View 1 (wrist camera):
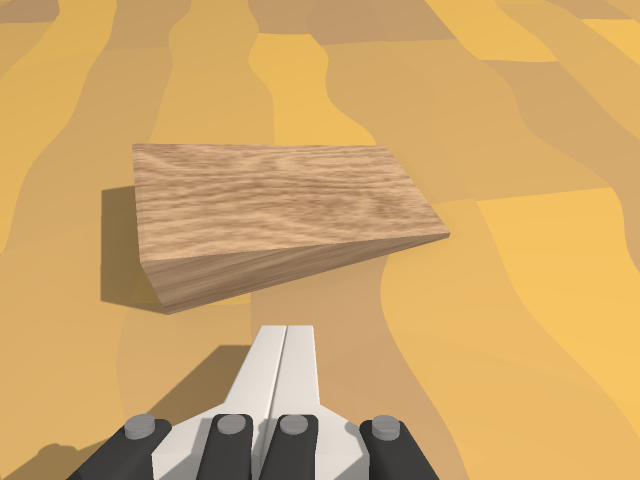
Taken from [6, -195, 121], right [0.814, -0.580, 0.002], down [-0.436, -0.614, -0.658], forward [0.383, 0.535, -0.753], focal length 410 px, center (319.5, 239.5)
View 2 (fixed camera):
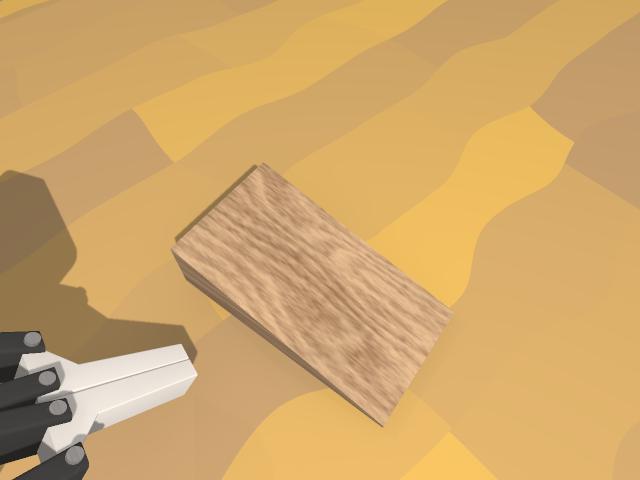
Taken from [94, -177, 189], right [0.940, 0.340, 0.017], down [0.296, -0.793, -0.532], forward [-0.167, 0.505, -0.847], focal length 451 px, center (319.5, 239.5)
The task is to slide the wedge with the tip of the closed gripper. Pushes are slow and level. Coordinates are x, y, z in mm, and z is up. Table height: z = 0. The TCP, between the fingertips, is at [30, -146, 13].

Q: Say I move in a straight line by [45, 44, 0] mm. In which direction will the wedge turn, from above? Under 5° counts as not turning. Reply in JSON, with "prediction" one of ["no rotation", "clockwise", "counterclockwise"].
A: {"prediction": "counterclockwise"}
